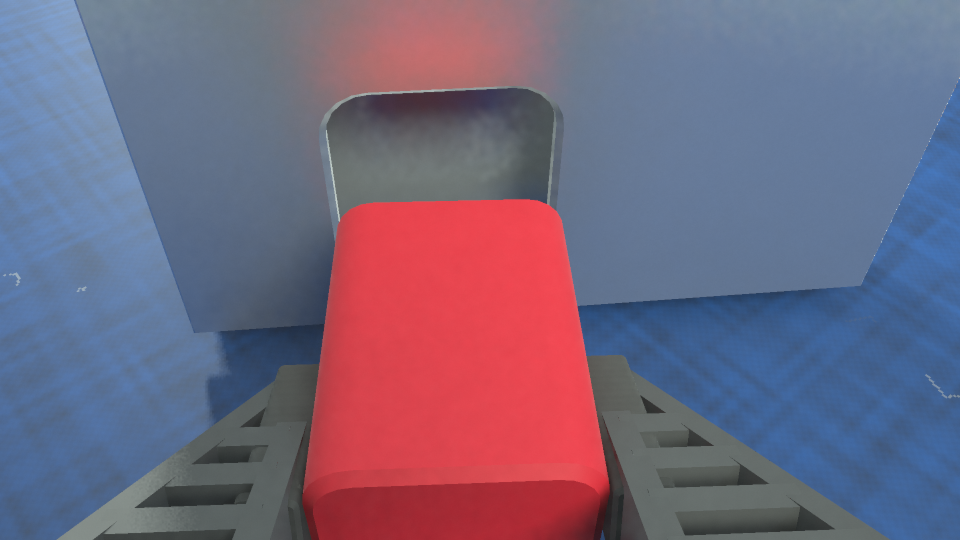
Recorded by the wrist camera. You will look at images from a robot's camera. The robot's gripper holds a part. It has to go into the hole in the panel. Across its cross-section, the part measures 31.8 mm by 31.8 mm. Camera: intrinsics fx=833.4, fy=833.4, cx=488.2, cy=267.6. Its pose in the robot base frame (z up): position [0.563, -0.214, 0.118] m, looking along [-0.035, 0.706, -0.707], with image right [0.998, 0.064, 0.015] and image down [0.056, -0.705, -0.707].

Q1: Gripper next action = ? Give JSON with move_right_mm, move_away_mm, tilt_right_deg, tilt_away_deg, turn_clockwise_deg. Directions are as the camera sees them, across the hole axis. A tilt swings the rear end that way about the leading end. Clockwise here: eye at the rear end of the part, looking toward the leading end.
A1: {"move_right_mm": 0.4, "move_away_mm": -6.5, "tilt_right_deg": 3, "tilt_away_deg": 3, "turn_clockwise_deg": 0}

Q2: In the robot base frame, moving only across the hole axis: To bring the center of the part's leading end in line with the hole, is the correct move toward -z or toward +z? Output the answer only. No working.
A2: +z

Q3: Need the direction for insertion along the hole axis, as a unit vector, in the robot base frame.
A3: [-0.17, 0.99, 0.00]

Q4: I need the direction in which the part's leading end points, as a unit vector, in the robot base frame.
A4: [-0.11, 0.99, -0.04]

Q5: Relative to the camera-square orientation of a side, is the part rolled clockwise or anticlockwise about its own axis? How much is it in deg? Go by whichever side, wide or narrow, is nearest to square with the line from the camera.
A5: 0°

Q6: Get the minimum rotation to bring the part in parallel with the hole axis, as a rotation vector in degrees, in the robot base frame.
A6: [2, 0, 3]

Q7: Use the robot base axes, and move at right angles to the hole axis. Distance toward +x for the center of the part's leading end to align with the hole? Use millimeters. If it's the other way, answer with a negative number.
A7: 0
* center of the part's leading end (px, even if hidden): (451,279)
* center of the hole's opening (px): (444,188)
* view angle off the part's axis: 43°
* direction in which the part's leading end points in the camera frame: [-0.05, -0.68, 0.73]
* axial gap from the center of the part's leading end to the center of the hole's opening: 13 mm
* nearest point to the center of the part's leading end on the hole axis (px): (451,248)
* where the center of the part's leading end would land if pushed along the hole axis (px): (445,220)
